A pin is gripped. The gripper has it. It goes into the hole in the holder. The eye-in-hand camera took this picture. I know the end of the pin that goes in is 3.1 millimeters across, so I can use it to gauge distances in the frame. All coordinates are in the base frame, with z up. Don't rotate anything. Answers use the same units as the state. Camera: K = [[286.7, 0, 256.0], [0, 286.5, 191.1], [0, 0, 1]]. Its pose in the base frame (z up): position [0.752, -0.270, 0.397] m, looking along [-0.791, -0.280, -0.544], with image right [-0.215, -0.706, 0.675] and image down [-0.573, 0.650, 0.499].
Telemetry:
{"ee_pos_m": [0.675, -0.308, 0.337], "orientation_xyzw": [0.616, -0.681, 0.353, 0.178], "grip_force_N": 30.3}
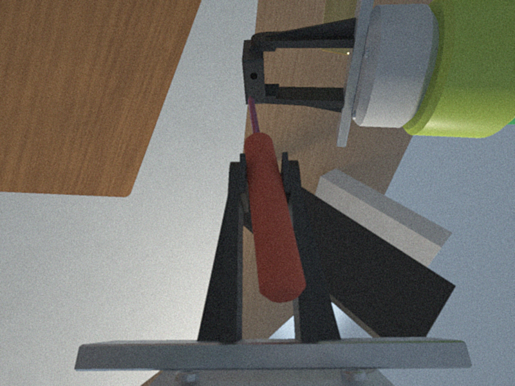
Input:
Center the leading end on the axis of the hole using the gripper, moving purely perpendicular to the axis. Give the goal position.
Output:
[0.675, -0.309, 0.338]
